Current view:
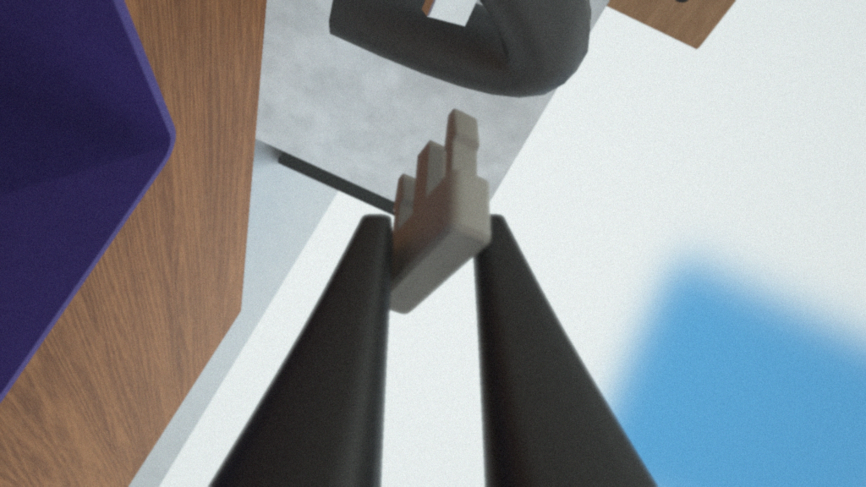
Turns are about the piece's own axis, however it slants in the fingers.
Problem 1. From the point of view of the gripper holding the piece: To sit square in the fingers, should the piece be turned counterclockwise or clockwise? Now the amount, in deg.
29.8 degrees counterclockwise
